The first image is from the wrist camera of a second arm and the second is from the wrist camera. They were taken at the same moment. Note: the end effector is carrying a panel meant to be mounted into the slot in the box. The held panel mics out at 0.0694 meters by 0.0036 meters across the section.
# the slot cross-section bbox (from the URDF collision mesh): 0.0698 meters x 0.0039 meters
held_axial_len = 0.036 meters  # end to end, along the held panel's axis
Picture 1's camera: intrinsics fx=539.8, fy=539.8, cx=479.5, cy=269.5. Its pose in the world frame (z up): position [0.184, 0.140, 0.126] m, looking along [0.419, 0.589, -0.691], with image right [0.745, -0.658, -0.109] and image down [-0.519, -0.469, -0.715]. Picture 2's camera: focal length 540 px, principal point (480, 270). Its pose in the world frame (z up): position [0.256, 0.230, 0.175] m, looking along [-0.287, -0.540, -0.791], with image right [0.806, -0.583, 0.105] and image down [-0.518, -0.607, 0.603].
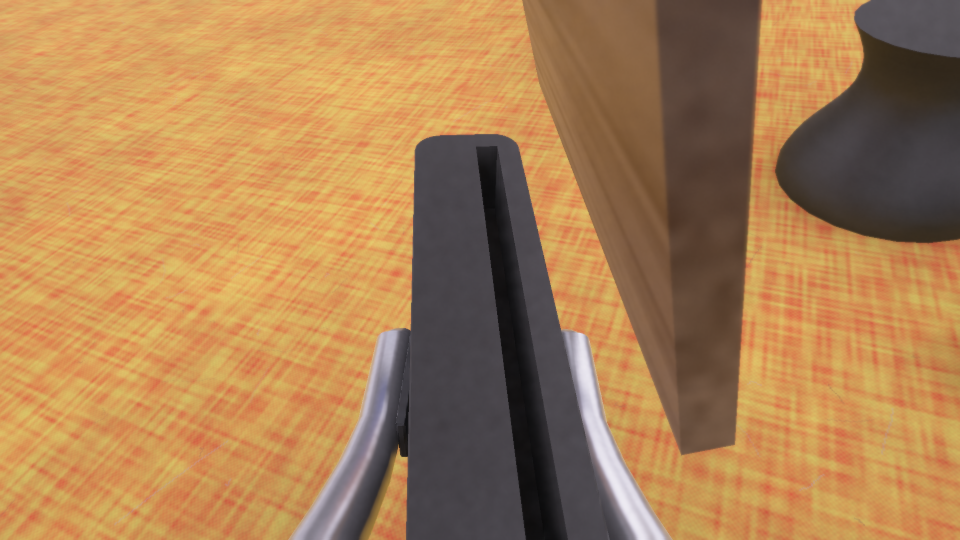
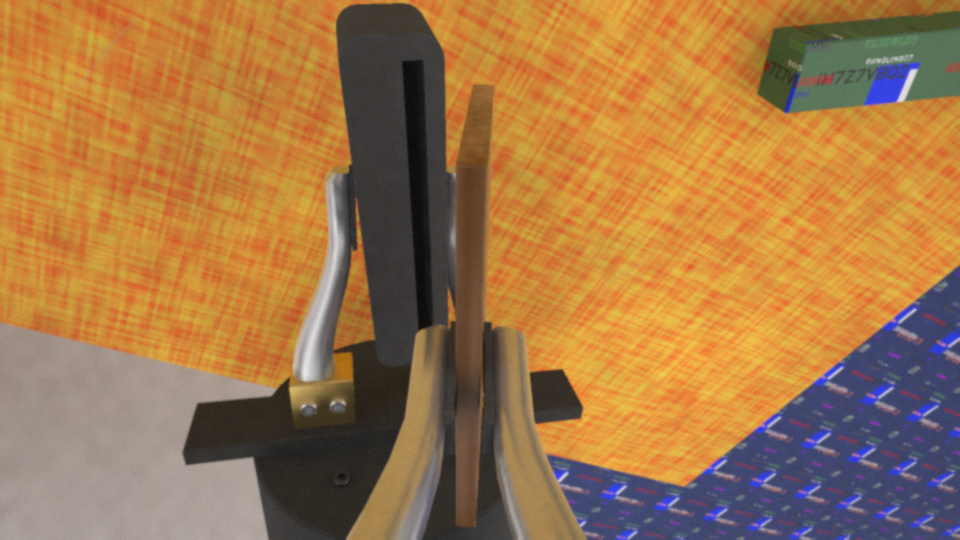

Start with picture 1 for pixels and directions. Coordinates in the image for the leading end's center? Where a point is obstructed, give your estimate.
(595, 189)
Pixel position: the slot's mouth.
(507, 282)
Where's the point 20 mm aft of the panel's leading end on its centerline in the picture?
(568, 15)
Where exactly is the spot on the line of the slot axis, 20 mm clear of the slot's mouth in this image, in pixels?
(515, 157)
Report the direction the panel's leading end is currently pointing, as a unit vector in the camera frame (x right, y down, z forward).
[0.26, 0.74, 0.62]
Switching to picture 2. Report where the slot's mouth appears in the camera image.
(420, 222)
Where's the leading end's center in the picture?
(479, 259)
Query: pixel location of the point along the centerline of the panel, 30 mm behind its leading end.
(470, 361)
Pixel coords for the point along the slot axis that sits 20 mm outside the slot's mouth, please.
(435, 278)
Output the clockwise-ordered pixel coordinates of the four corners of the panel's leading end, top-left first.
(473, 83), (494, 84), (483, 384), (468, 383)
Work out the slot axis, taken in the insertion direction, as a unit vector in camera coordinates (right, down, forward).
[-0.22, -0.61, 0.76]
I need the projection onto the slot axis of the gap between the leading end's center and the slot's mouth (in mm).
15.5 mm
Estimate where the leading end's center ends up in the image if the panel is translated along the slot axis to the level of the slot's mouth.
(463, 219)
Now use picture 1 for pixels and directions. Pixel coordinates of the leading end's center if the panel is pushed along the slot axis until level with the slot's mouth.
(577, 280)
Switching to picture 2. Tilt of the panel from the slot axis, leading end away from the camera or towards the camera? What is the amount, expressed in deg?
away, 9°
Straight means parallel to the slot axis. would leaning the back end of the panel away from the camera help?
yes
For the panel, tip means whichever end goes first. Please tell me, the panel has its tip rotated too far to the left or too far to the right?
Too far to the right.
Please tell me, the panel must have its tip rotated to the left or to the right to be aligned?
To the left.
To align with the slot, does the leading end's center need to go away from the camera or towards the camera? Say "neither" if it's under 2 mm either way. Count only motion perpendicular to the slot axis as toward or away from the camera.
towards
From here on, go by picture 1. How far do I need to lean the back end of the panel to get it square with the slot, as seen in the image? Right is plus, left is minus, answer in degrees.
16°
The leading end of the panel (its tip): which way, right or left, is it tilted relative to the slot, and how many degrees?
Right, 16°
